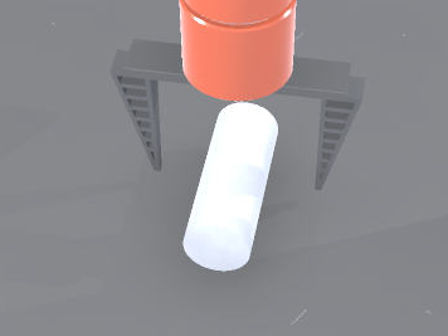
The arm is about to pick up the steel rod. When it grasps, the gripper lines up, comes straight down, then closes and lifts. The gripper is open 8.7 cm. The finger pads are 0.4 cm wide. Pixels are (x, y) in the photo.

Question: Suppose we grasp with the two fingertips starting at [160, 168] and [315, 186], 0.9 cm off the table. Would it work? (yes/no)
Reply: yes
